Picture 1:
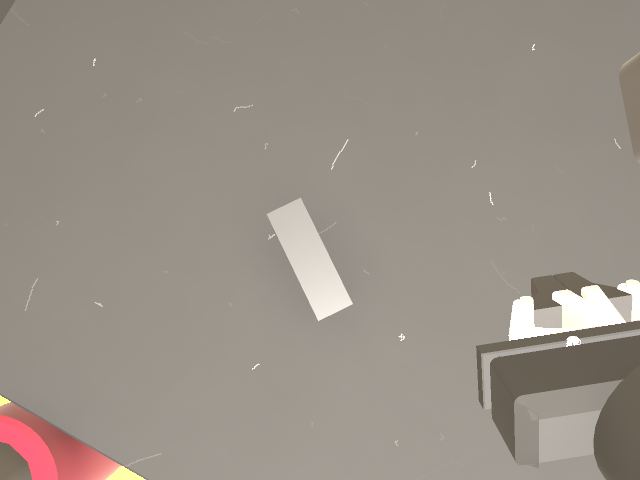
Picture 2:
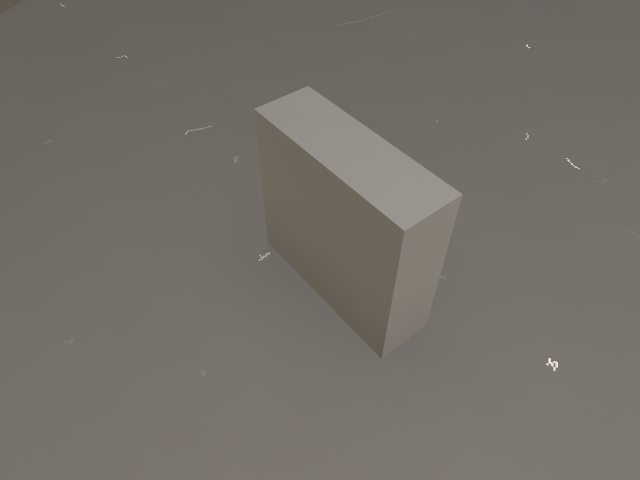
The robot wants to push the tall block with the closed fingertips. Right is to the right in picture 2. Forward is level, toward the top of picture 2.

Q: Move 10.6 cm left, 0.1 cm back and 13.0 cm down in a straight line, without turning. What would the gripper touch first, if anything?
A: The tall block
